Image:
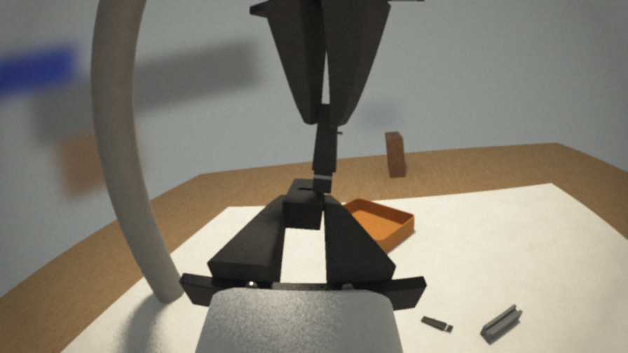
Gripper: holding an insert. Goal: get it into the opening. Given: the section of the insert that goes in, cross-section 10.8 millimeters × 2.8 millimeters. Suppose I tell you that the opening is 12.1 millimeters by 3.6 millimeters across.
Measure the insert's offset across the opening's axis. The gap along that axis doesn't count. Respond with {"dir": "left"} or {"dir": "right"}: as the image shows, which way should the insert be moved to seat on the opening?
{"dir": "left"}

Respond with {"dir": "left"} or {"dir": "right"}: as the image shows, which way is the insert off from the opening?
{"dir": "right"}

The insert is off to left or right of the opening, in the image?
Right

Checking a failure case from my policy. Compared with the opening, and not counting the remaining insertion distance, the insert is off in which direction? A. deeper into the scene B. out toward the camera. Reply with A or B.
B

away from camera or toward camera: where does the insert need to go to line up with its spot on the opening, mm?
away from camera, 5.6 mm

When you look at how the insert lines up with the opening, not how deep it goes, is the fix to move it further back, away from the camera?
Yes

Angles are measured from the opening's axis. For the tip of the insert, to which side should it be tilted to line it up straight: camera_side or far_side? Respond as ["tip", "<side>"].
["tip", "far_side"]

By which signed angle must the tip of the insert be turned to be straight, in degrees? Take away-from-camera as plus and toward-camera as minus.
+12°

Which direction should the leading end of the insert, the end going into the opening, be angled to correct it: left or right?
right

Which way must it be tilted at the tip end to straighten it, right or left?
right

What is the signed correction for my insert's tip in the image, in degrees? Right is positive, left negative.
3°
